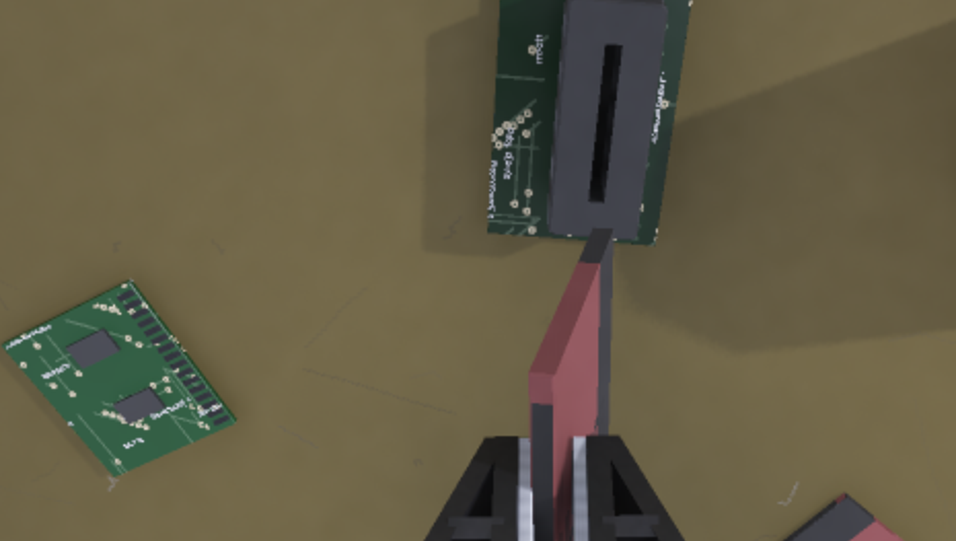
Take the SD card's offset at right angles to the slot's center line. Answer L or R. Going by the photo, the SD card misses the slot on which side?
L
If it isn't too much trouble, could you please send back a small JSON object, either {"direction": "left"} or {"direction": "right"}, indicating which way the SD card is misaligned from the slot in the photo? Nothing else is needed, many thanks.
{"direction": "left"}
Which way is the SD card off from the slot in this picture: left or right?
left
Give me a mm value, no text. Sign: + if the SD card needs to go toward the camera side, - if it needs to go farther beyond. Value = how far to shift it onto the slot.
2.3
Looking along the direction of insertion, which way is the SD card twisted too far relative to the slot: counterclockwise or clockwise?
counterclockwise
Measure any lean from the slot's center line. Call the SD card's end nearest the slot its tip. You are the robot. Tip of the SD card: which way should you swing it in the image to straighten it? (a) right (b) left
b
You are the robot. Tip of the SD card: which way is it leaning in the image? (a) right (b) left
a
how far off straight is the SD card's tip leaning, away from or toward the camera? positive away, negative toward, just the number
+3°
